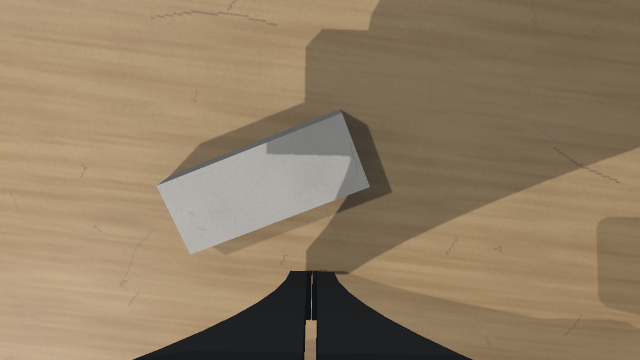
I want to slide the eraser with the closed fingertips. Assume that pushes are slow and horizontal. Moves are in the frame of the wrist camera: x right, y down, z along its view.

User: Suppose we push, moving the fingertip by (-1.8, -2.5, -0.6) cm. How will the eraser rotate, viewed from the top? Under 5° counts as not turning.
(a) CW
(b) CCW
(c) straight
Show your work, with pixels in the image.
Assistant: The push goes from (311, 281) to (247, 198).
In the image, it goes mostly up.
The center of mass is at (265, 181).
The push's line passes left of the center of mass.
Pushing up, left of the center of mass, turns it clockwise.
Answer: a
